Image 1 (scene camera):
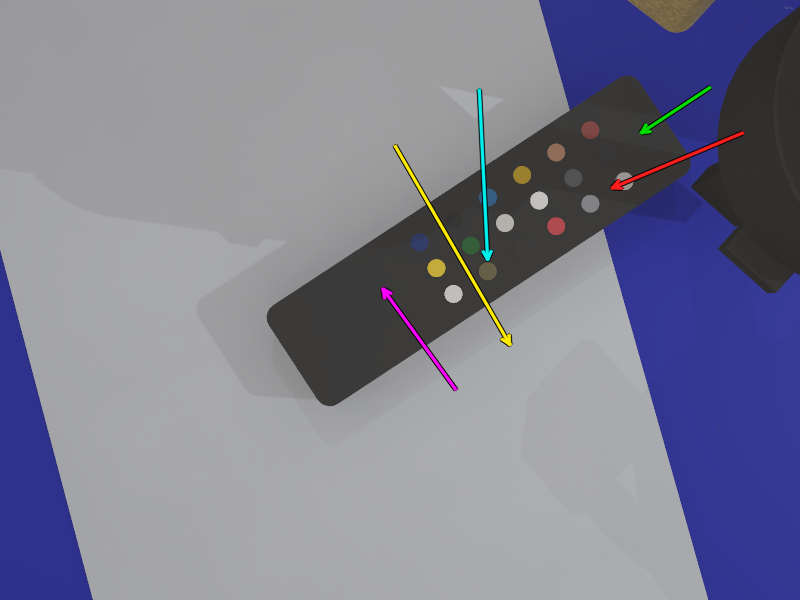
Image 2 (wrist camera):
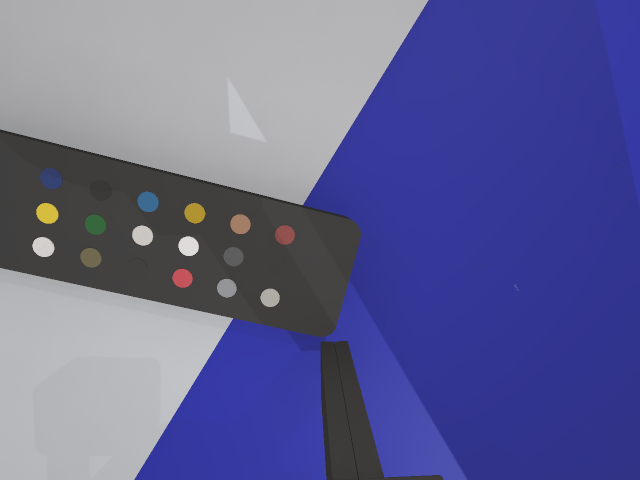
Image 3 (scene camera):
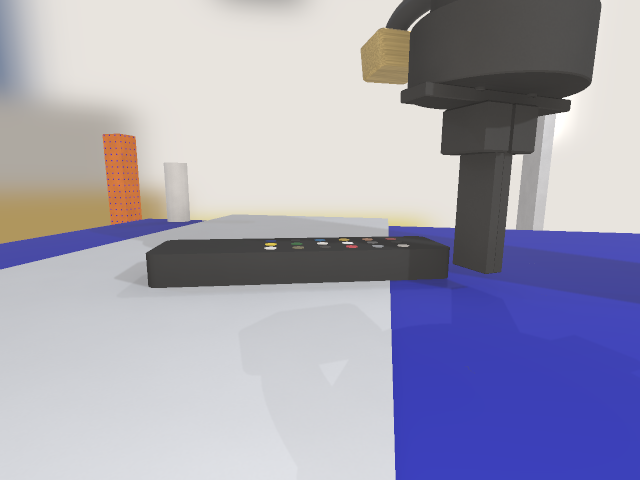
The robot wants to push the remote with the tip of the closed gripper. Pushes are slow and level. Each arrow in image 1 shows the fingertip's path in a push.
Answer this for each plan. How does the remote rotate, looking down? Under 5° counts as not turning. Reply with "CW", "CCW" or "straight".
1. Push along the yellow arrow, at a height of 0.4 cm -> CCW
